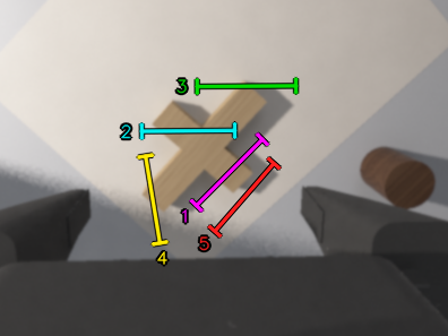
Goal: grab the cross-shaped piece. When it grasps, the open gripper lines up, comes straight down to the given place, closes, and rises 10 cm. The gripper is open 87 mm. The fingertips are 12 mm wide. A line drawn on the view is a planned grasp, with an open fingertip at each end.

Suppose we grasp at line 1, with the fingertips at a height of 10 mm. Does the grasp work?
Yes
